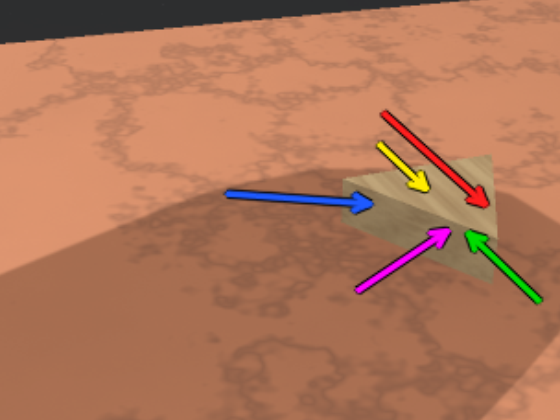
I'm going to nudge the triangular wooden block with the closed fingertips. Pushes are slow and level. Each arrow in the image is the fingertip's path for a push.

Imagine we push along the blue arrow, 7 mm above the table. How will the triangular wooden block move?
It slides along with almost no turn.
